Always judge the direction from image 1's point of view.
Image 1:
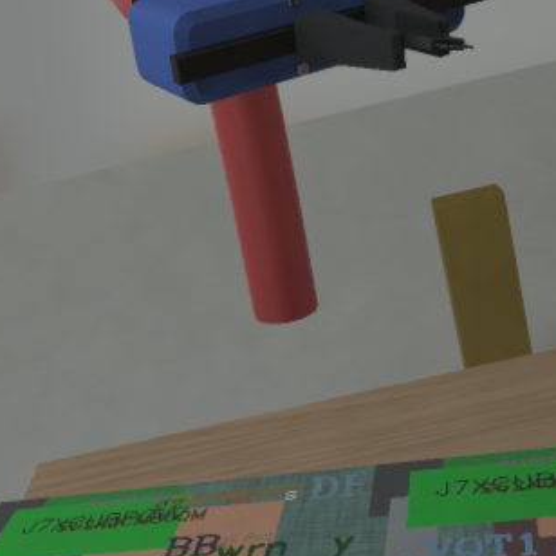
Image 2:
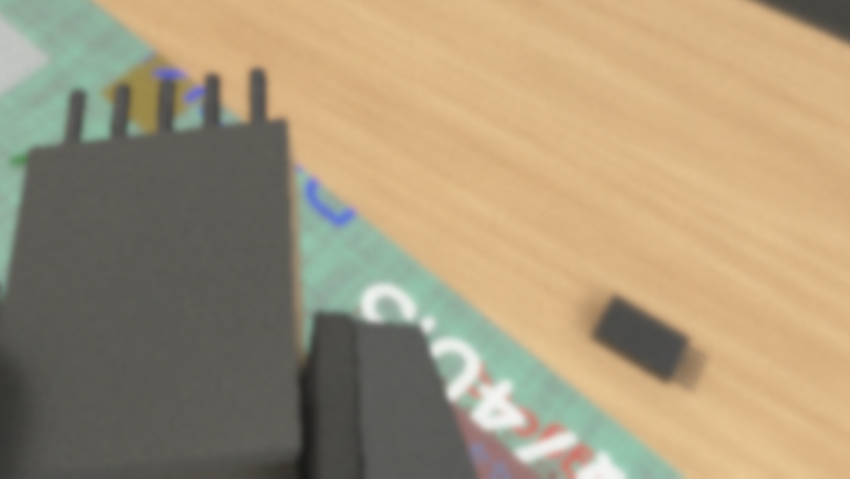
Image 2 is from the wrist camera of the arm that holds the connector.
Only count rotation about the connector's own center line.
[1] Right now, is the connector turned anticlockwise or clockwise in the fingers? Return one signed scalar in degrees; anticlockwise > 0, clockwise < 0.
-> -14
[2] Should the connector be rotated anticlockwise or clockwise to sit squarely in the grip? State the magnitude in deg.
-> Anticlockwise, 14°
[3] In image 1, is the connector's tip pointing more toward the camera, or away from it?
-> Toward
